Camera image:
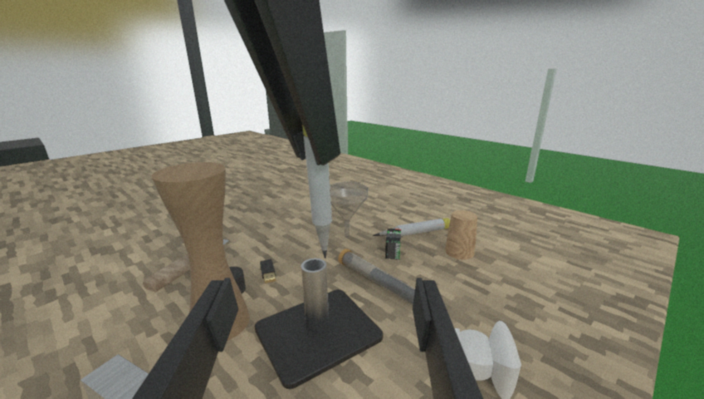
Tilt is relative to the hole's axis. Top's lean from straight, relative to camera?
6° toward the camera.

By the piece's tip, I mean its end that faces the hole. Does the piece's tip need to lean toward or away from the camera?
It needs to lean toward the camera.

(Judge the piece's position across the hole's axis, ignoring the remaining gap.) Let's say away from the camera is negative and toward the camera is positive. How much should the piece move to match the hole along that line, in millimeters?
+4.0 mm

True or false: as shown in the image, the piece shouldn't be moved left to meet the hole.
False

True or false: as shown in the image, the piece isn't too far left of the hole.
True

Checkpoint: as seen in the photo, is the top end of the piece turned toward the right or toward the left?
left
